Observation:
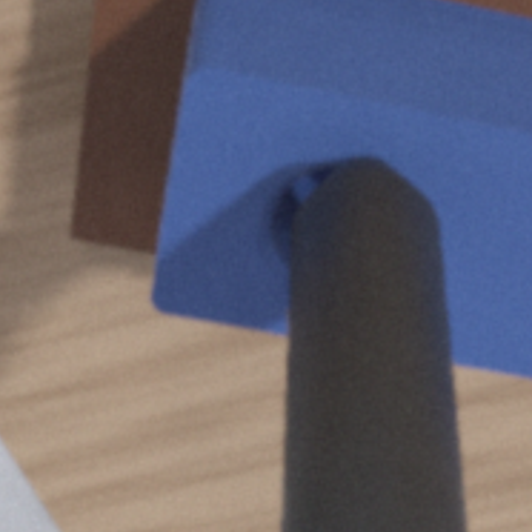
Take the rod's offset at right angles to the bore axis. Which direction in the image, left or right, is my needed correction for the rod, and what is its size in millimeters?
Left, 2.8 mm
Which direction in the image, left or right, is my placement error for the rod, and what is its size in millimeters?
Right, 2.8 mm
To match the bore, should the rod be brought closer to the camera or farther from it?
Farther
